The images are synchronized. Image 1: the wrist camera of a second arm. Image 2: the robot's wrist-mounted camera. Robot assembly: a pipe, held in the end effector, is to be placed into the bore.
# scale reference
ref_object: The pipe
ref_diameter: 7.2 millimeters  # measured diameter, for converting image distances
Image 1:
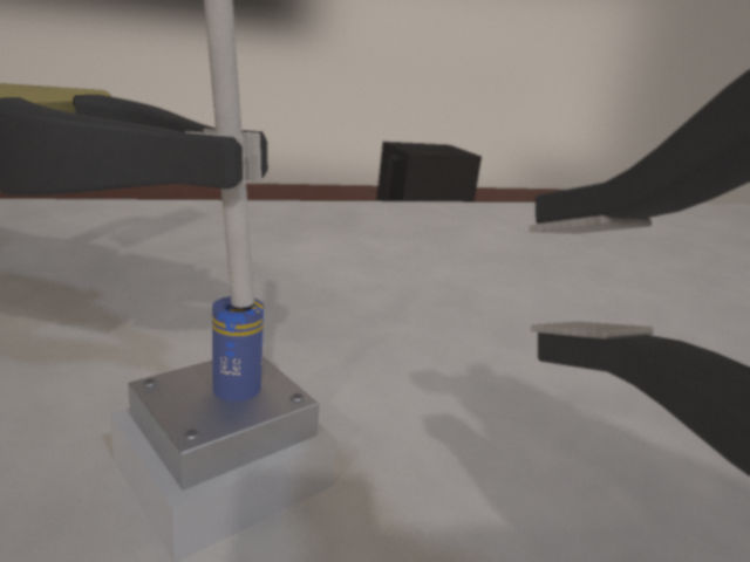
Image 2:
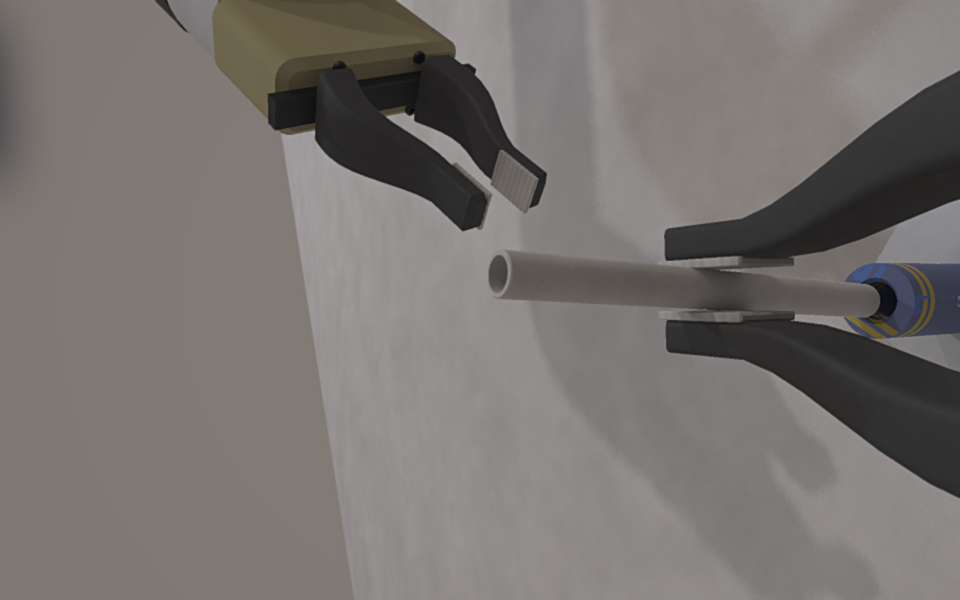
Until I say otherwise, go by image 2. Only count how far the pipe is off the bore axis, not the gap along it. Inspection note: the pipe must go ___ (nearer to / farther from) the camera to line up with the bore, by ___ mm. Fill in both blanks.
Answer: Nearer to, 1.6 mm
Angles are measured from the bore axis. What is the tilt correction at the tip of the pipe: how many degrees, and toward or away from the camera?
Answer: 4.0° toward the camera
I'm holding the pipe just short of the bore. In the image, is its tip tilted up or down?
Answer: Down
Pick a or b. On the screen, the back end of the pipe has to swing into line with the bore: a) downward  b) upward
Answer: a
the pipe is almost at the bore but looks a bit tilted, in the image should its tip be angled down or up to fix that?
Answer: its tip should be angled up.
